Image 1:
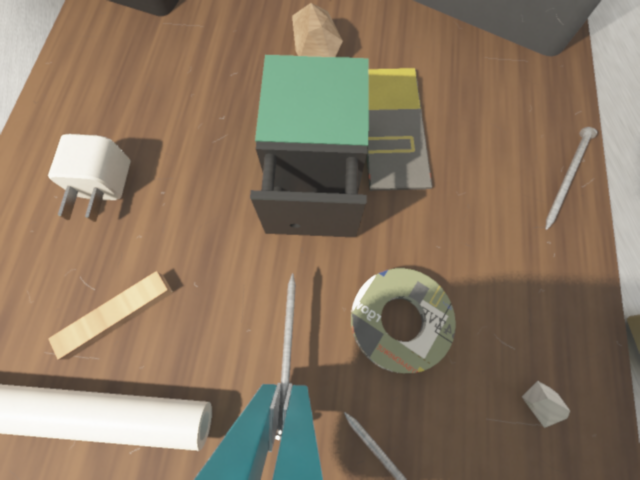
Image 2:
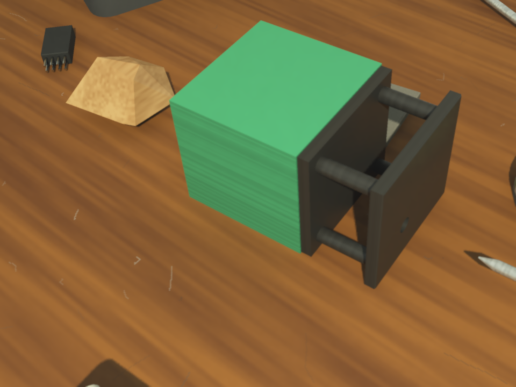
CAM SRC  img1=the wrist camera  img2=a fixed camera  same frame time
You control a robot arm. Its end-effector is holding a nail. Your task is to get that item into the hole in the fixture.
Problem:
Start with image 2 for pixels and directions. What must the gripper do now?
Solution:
It's lined up and straight, so guide it straight in.
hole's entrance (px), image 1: (294, 225)
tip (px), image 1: (292, 273)
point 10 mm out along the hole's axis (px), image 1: (293, 246)
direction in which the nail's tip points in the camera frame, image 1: [0.05, -0.95, 0.31]
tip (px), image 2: (478, 257)
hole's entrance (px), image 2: (404, 225)
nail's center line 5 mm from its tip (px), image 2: (495, 265)
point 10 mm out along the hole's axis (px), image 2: (436, 239)
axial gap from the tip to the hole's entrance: 22 mm
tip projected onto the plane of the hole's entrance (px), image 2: (405, 223)
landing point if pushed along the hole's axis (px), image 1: (296, 225)
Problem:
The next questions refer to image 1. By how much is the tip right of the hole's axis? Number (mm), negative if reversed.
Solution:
1
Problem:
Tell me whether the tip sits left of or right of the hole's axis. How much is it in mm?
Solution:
right, 1 mm
